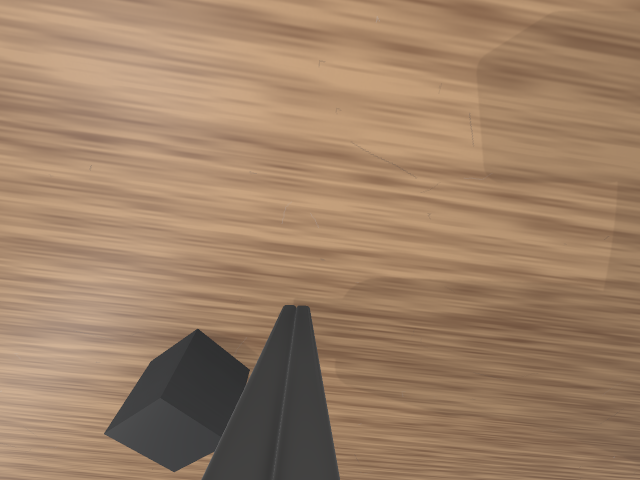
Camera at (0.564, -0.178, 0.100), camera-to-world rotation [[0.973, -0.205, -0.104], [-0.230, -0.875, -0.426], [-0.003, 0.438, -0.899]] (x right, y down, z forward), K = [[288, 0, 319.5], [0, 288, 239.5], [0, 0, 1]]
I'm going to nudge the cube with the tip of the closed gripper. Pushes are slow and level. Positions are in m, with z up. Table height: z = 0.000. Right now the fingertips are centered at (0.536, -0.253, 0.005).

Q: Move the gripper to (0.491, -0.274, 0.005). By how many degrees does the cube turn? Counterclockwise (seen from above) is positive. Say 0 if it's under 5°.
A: 0
